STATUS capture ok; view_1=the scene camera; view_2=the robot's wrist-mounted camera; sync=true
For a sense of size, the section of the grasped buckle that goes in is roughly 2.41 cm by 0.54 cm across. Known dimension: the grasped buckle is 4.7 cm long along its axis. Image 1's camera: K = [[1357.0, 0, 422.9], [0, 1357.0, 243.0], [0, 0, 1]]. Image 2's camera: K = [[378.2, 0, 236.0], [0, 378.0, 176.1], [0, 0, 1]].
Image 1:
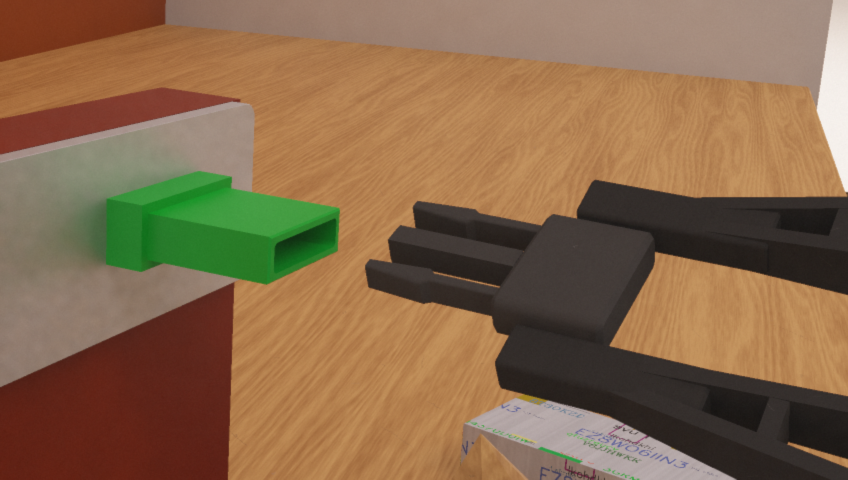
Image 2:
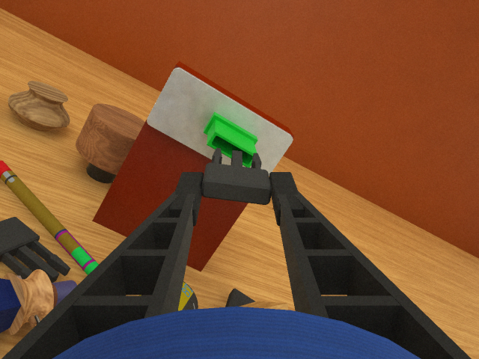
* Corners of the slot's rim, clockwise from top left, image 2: x=216, y=135, x=253, y=156, x=248, y=165, x=210, y=144
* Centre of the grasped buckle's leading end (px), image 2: x=236, y=155
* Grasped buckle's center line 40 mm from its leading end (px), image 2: x=236, y=186
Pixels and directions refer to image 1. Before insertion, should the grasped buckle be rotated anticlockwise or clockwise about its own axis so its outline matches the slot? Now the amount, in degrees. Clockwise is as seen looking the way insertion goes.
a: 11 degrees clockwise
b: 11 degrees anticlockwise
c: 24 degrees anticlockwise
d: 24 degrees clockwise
d
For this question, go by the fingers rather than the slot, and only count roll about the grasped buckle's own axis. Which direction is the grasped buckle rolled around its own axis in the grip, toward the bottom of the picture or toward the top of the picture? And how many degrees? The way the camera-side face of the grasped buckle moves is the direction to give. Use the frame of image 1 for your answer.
Up, 8 degrees
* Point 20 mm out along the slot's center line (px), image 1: x=398, y=262
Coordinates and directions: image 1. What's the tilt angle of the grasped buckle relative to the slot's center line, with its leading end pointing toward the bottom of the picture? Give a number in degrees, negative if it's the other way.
-1
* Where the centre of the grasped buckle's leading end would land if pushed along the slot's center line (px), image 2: x=234, y=144
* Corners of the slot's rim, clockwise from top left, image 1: x=274, y=243, x=336, y=217, x=335, y=246, x=273, y=274
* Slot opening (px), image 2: x=232, y=150
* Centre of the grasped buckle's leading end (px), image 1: x=393, y=243
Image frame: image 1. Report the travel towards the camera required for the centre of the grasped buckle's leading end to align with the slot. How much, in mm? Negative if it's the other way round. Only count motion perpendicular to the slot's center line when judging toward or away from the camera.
-1.8
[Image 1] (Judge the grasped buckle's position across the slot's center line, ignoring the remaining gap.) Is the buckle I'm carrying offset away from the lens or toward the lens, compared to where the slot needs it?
It's offset toward the lens.
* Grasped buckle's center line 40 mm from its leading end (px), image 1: x=593, y=286
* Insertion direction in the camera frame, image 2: [-0.05, -0.38, 0.92]
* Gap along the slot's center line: 19.0 mm
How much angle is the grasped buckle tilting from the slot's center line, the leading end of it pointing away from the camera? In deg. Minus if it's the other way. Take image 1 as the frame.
2
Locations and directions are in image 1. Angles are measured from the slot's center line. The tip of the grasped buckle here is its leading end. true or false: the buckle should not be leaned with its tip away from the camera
true
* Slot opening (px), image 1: x=306, y=245
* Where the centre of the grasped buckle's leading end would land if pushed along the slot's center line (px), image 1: x=305, y=226
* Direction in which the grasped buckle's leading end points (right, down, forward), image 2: [0.00, -0.37, 0.93]
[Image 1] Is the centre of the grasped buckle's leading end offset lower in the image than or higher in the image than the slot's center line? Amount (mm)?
Higher, 3.5 mm
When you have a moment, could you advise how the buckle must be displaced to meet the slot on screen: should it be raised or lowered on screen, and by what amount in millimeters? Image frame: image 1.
Lowered, 3.5 mm
